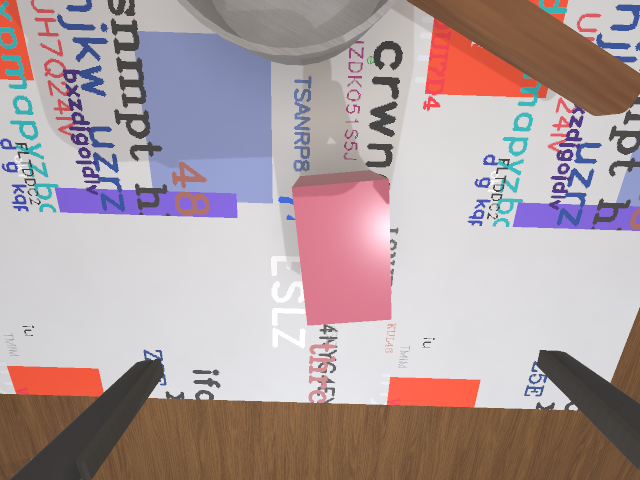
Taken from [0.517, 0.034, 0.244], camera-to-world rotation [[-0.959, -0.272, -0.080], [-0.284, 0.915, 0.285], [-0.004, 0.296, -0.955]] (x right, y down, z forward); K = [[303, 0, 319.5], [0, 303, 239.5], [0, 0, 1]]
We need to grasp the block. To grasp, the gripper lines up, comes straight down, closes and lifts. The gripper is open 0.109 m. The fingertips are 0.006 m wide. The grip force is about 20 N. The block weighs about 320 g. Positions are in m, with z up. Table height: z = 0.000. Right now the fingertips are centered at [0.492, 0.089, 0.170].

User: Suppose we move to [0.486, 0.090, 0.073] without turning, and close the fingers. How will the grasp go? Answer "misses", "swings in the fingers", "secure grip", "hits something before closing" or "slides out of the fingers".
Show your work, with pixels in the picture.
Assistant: Open fingertips: [252, 258] and [434, 252]
Their height above the table: 0.073 m
Way in: clear.
Between the pads: nothing. They close 0.004 m short of it.
Answer: misses
